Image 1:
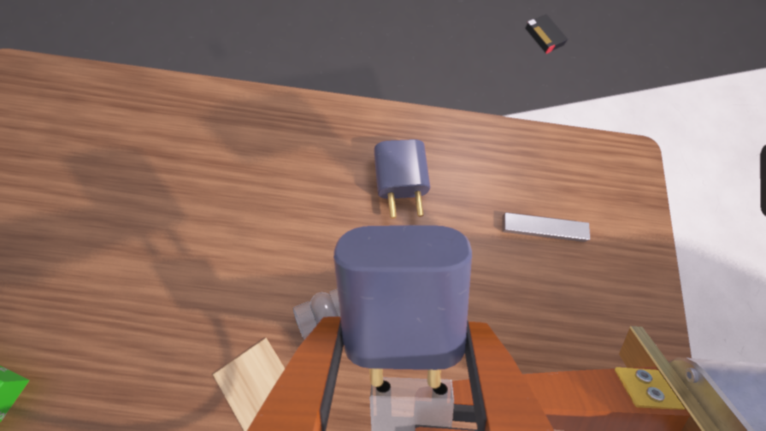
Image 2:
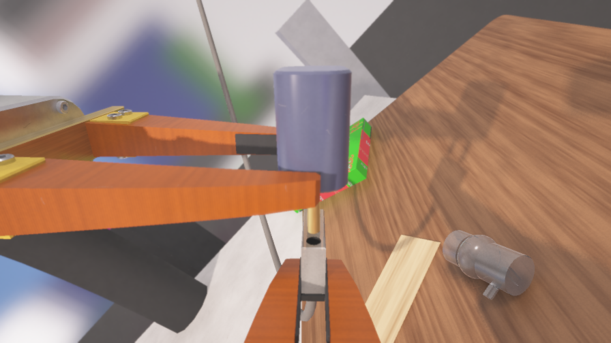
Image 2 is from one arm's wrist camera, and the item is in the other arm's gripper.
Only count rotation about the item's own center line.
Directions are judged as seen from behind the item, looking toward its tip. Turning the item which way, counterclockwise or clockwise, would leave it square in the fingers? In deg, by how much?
0.0°
